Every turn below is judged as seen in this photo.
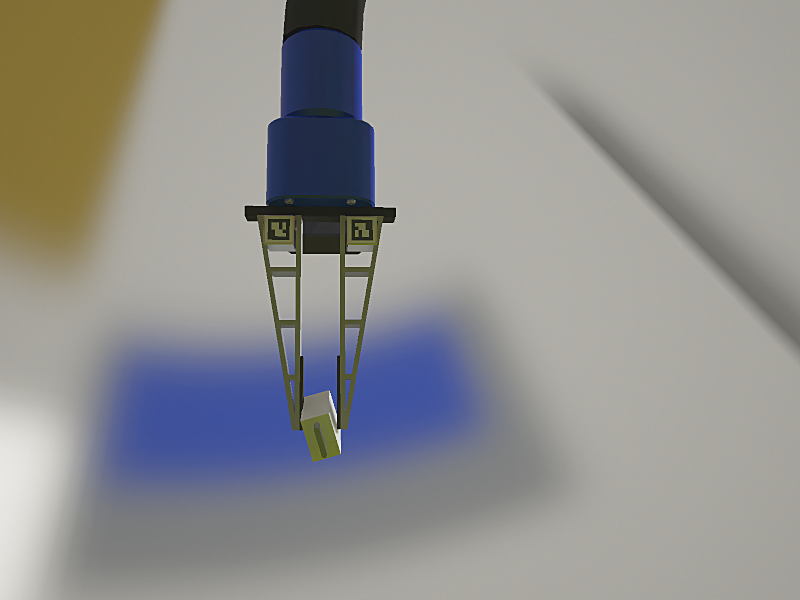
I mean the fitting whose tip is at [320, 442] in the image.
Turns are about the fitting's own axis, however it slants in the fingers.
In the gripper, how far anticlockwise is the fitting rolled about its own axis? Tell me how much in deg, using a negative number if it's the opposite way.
15
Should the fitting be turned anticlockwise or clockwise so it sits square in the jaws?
Clockwise
